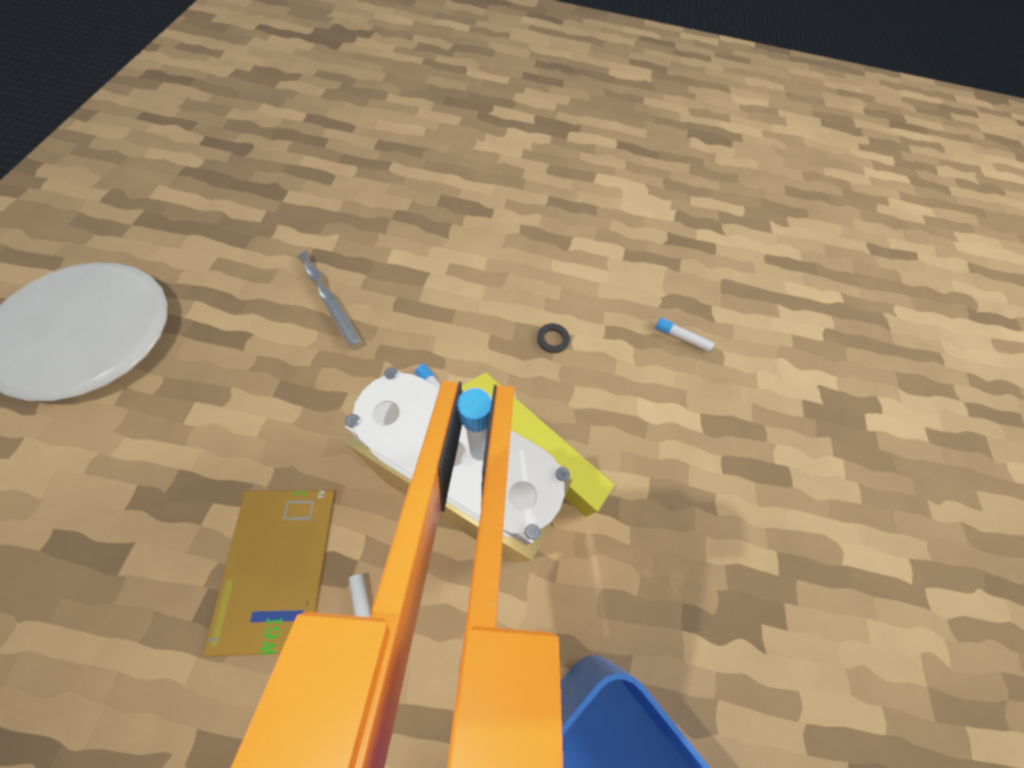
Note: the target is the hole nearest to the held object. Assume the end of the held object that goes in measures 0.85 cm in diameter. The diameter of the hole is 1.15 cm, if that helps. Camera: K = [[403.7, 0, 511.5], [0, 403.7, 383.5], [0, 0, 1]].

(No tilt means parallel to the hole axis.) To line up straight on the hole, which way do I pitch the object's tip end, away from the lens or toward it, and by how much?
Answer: Away from the lens, 3°
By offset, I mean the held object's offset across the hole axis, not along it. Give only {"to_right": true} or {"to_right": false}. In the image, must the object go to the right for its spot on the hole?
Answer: {"to_right": false}
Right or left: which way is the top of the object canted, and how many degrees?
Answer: Left, 2 degrees
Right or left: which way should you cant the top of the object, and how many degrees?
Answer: Right, 2 degrees
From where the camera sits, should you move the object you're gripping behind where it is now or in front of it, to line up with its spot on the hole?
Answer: Behind
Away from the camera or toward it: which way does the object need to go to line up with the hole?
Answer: away
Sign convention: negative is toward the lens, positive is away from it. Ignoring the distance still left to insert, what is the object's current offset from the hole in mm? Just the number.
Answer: -1.4
